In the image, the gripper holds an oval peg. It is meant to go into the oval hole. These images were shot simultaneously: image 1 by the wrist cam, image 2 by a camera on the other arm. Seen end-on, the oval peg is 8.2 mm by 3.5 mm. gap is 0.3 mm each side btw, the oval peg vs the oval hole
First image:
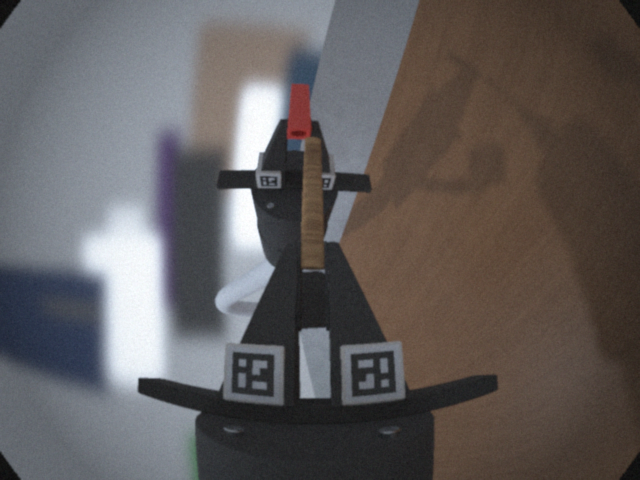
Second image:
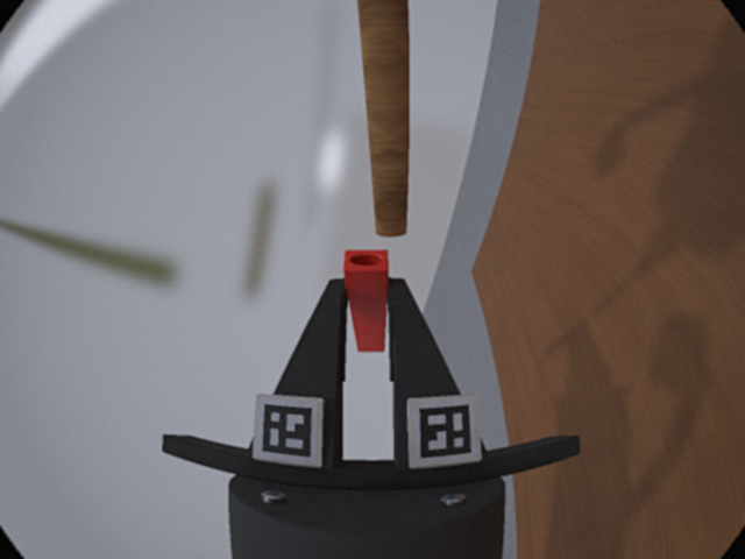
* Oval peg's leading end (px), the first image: (312, 139)
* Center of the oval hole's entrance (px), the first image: (299, 134)
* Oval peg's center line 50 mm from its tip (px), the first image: (312, 219)
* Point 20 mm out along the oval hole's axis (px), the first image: (299, 157)
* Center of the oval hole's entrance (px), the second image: (365, 259)
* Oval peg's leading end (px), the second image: (391, 233)
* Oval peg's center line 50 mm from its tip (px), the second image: (384, 25)
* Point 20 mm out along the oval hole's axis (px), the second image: (362, 202)
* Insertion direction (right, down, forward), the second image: [0.02, 0.59, 0.81]
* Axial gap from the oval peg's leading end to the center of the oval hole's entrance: 7.6 mm
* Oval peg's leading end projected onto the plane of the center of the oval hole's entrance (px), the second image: (390, 252)
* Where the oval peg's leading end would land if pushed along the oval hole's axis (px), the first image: (312, 131)

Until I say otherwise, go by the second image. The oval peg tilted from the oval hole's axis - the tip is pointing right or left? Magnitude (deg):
Right, 2°

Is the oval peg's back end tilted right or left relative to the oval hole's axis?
Left

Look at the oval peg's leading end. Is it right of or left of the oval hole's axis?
Right

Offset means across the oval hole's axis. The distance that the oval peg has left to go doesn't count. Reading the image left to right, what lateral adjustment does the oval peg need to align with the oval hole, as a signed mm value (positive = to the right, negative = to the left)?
-6.9 mm

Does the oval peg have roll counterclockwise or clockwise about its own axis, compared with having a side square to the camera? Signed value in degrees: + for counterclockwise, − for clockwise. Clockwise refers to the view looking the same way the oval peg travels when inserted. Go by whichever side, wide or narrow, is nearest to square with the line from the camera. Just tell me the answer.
1

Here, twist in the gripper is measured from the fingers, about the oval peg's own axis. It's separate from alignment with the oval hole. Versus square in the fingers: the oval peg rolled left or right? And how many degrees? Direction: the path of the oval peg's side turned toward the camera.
Left, 9°
